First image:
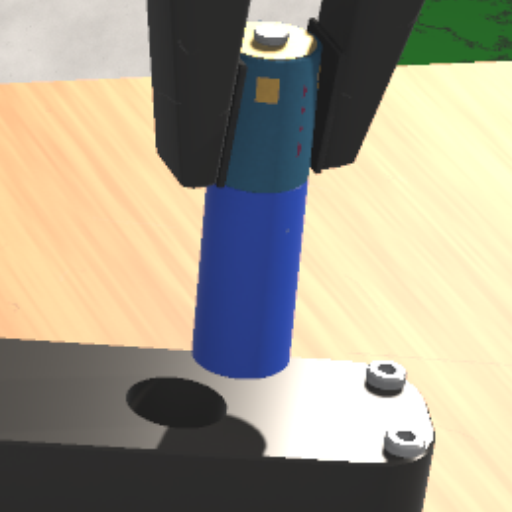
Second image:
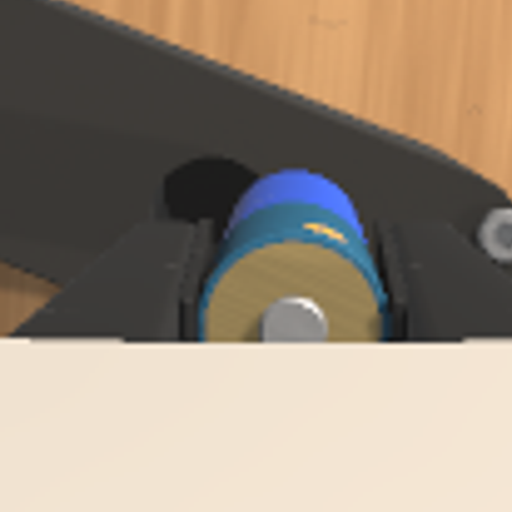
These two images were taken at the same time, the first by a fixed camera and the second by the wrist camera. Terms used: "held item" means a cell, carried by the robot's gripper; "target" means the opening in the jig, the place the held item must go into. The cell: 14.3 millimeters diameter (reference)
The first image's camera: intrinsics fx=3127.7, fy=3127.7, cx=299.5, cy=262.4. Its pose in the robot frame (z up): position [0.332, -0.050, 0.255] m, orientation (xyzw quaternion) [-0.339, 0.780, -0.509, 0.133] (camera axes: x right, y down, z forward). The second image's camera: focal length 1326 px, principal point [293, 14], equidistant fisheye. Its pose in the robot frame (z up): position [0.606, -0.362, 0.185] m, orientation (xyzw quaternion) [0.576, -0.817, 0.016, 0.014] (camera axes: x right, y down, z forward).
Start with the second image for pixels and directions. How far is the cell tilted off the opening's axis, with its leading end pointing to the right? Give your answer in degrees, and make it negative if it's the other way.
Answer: 2.5

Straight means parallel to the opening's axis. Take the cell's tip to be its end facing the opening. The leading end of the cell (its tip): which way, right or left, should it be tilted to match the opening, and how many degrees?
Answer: Left, 2.5°

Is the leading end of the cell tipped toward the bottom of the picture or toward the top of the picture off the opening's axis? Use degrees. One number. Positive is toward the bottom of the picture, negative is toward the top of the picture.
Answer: 1.0

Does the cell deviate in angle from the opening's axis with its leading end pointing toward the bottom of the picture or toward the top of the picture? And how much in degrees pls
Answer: 1.0 degrees down
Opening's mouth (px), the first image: [176, 402]
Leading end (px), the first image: [240, 356]
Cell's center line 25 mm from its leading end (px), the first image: [255, 202]
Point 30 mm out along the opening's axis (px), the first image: [202, 217]
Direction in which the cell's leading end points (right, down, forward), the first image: [-0.09, 0.89, 0.45]
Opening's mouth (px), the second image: [212, 220]
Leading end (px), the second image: [294, 234]
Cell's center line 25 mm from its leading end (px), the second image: [293, 272]
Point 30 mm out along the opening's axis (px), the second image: [206, 266]
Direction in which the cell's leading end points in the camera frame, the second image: [0.00, 0.03, 1.00]
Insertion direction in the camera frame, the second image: [-0.04, 0.01, 1.00]
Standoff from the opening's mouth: 6.6 mm
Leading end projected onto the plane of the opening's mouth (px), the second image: [291, 225]
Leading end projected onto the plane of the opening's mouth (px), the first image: [234, 396]

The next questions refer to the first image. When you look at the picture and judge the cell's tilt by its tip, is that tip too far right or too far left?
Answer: The tip is too far right.

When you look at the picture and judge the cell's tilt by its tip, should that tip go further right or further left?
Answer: The tip should go further left.

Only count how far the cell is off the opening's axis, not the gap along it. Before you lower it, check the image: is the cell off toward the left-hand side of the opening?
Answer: No
